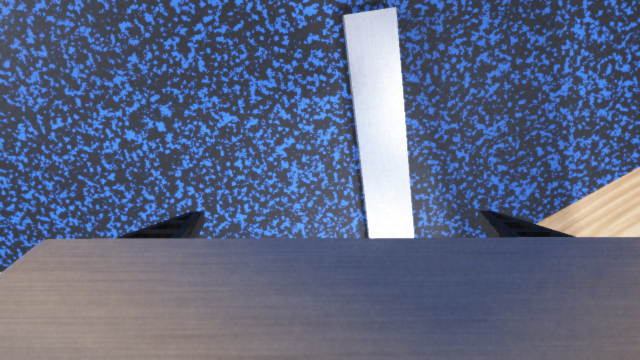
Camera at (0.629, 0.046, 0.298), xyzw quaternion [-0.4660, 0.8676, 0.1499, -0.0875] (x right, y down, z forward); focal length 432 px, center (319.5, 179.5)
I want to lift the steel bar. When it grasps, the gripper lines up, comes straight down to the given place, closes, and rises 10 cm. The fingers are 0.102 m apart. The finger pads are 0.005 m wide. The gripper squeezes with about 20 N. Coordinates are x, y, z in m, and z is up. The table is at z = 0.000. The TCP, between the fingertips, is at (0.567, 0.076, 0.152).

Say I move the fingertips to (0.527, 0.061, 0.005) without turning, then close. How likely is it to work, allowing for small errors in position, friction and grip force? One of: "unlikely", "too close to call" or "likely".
likely
